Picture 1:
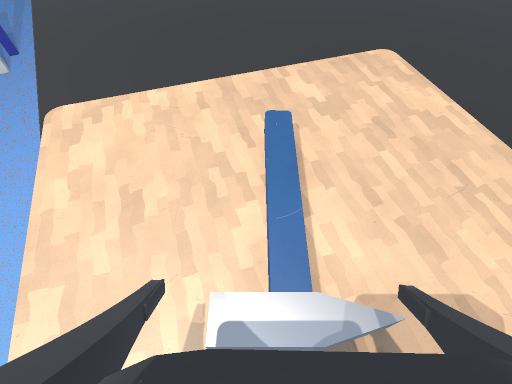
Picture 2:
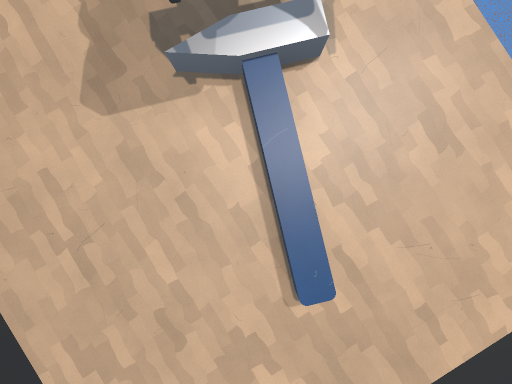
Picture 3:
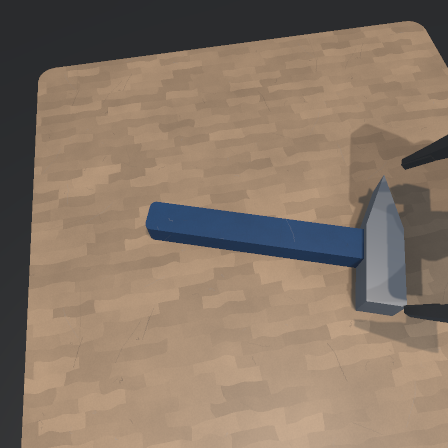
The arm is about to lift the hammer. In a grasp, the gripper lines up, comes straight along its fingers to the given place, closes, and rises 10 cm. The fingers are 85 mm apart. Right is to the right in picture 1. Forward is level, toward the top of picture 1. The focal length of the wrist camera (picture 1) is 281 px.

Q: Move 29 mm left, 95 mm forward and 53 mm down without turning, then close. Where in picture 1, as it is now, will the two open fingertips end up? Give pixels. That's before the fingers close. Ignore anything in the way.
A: (168, 175) and (287, 177)

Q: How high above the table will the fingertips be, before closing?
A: 7 mm

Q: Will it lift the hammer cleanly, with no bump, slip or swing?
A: No
